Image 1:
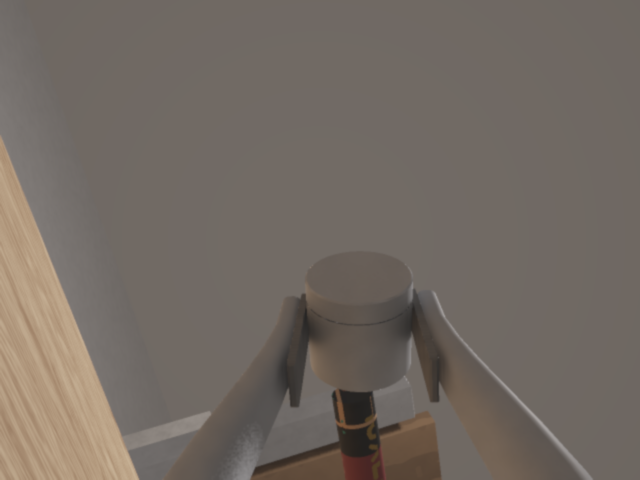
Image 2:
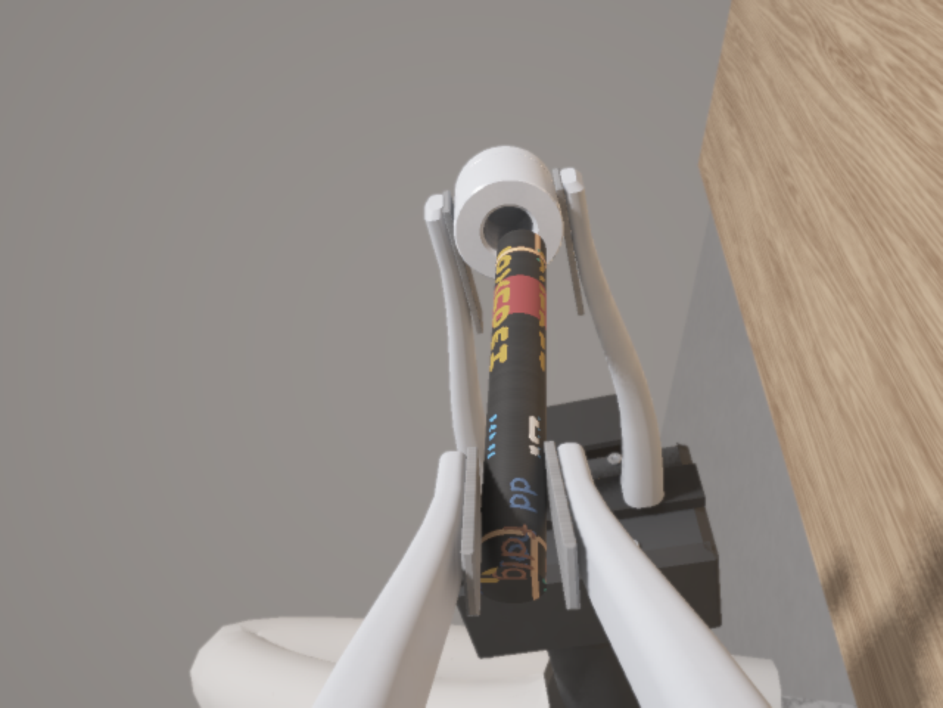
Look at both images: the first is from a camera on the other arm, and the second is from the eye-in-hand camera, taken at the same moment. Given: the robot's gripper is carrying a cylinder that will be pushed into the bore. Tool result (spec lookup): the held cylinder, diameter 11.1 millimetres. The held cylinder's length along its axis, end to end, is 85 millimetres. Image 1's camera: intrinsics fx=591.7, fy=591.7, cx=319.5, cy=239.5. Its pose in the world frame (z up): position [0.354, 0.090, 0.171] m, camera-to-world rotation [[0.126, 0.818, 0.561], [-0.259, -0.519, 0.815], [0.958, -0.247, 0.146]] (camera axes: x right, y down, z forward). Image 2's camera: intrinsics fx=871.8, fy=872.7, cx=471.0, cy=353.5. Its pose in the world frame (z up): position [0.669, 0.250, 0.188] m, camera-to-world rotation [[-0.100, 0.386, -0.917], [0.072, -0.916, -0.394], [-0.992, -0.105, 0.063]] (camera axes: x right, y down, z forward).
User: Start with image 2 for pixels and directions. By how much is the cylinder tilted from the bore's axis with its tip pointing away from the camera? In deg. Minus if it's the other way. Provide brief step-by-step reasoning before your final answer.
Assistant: If it were straight, the cylinder would be seen about 24° from end-on
It's seen about 38° from end-on
Its back end leans 38 - 24 = 14° farther from the camera, so its tip points closer to the camera
So: -14
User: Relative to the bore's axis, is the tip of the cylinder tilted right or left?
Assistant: right
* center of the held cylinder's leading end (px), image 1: (352, 392)
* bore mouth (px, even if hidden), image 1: (360, 359)
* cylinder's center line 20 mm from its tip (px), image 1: (362, 459)
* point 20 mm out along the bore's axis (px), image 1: (361, 418)
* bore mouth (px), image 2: (508, 231)
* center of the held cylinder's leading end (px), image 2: (521, 249)
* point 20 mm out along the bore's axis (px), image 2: (512, 267)
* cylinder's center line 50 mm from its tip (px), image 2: (516, 416)
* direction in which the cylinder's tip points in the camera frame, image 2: [0.06, -0.71, 0.71]
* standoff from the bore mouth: 10.7 mm
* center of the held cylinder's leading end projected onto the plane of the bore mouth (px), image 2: (519, 231)
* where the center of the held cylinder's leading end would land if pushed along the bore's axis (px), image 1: (351, 360)
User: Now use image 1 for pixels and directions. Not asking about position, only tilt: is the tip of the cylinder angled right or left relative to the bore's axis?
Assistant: left
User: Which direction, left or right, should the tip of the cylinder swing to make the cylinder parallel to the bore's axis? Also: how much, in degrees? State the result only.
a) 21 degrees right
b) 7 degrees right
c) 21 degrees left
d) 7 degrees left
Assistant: b
